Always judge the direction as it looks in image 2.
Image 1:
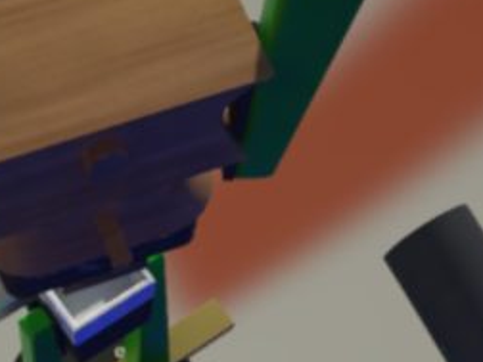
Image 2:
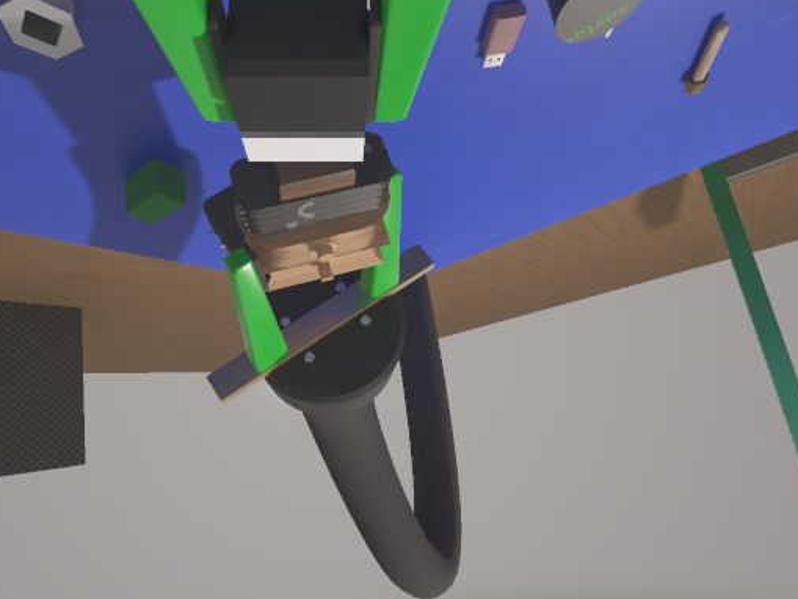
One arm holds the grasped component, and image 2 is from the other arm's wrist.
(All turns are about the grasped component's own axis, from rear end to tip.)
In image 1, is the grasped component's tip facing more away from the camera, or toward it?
away
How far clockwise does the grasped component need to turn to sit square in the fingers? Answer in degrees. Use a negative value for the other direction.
-19
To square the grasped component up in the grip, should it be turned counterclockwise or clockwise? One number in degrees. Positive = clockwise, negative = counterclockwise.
-19
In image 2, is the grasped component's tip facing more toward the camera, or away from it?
toward
